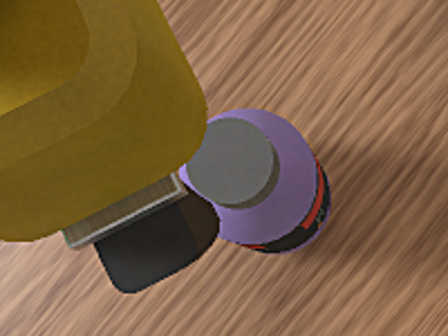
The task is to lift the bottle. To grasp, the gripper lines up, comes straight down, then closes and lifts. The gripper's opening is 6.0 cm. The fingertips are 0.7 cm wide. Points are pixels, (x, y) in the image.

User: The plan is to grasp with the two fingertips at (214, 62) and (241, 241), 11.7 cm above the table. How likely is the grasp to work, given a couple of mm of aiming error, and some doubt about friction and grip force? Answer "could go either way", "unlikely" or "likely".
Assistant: likely
